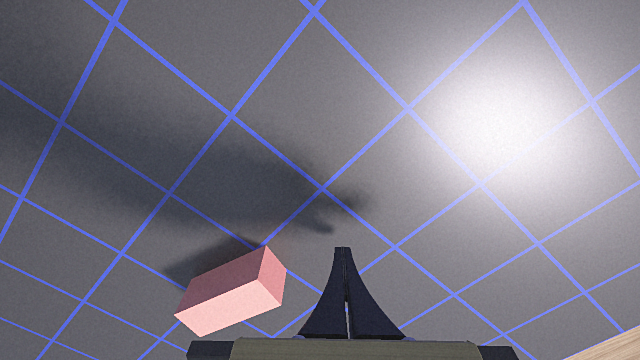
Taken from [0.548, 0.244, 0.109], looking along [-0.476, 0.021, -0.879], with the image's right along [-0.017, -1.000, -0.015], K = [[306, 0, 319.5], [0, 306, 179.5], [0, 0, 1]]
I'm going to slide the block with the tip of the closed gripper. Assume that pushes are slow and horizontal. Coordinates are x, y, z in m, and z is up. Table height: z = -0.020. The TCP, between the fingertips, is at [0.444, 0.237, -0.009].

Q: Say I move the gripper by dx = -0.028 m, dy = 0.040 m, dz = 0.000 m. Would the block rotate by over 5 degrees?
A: Yes.
